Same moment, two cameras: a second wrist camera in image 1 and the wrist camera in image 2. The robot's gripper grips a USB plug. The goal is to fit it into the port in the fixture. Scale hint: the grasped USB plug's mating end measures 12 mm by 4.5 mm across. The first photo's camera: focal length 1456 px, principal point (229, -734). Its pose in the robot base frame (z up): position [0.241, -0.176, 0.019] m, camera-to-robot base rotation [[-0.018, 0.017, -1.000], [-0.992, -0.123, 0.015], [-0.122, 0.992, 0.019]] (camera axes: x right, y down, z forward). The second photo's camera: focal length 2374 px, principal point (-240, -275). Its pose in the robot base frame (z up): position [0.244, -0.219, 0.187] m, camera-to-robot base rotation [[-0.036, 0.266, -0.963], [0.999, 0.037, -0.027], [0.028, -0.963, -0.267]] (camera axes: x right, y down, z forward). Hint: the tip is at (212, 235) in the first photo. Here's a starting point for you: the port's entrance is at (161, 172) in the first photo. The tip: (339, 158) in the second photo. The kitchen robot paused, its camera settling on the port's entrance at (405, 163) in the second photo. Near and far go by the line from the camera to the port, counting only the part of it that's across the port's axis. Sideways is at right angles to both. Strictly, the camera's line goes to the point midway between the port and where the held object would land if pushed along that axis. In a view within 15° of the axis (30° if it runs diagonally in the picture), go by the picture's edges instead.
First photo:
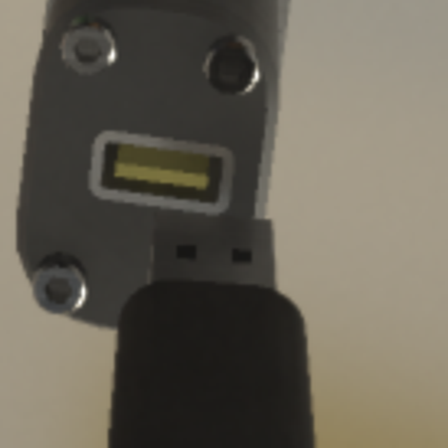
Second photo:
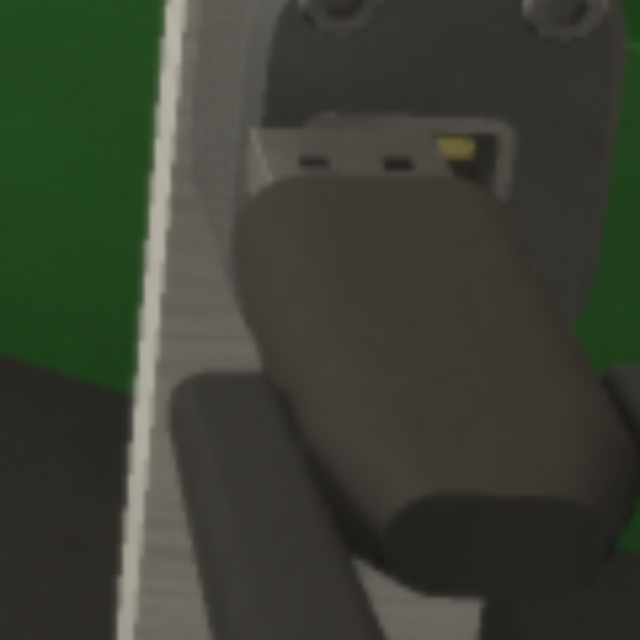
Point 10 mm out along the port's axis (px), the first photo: (154, 238)
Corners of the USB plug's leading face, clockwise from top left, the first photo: (154, 208), (273, 217), (269, 261), (150, 252)
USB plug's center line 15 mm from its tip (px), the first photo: (212, 352)
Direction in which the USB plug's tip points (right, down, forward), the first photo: [-0.01, -0.04, 1.00]
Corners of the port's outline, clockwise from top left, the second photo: (317, 127), (500, 133), (492, 200), (310, 193)
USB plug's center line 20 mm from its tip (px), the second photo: (396, 302)
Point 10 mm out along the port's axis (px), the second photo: (441, 232)
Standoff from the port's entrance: 0.005 m
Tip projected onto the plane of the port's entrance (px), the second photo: (324, 127)
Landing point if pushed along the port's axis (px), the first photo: (213, 203)
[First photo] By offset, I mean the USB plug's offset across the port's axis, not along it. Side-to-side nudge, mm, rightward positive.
-6 mm
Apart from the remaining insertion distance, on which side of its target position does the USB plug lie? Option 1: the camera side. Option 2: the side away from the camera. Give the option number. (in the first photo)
2
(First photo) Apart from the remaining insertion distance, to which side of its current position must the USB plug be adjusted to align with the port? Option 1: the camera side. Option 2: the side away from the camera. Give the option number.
1
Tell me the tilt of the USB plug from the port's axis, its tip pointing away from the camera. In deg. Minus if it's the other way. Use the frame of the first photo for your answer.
-1.2
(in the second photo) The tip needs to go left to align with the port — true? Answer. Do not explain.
No
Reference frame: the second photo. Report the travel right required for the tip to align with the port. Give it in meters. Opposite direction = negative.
+0.004
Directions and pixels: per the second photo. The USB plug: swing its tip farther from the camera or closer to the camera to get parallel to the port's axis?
Closer
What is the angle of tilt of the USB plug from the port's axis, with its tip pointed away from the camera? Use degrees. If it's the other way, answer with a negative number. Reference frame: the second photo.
+2.2
